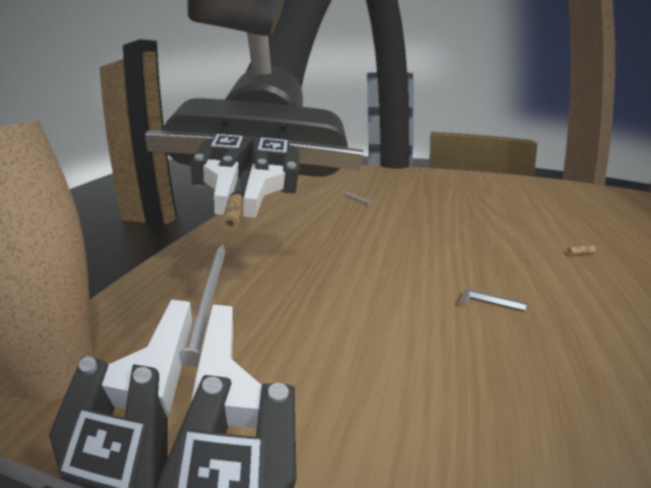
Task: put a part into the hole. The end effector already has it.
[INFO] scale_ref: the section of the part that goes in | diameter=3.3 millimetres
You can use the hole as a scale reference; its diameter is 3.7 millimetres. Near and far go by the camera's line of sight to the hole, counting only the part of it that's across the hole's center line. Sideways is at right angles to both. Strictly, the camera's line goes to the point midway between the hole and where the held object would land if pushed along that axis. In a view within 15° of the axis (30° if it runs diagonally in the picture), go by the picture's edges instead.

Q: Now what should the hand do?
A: It's lined up and straight, so guide it straight in.

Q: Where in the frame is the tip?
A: (223, 244)

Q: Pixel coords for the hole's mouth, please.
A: (229, 223)

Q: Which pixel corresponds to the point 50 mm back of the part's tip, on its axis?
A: (194, 348)

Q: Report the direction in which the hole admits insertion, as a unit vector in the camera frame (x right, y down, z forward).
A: [-0.06, -0.57, 0.82]

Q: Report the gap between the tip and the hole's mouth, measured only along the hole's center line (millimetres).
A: 15.3 mm

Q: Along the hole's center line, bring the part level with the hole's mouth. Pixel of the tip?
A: (229, 223)

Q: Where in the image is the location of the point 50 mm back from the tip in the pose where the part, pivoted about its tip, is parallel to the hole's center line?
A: (195, 348)
